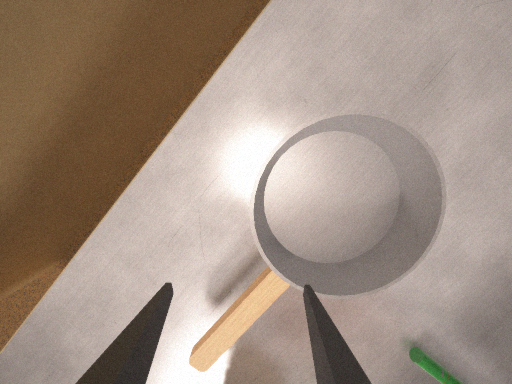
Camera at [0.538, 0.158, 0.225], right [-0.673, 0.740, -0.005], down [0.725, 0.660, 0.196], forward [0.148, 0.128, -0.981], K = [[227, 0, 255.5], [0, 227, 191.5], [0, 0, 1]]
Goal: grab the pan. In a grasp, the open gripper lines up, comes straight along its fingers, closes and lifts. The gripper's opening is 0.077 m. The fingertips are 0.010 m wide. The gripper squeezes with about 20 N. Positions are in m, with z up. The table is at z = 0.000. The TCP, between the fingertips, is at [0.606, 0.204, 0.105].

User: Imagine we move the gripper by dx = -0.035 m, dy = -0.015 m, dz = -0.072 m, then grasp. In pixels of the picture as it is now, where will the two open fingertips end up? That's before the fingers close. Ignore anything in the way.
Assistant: [214, 199] and [302, 200]

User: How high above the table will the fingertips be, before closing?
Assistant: 0.033 m

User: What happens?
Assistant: It swings in the fingers, since they grip too far from its center of mass.
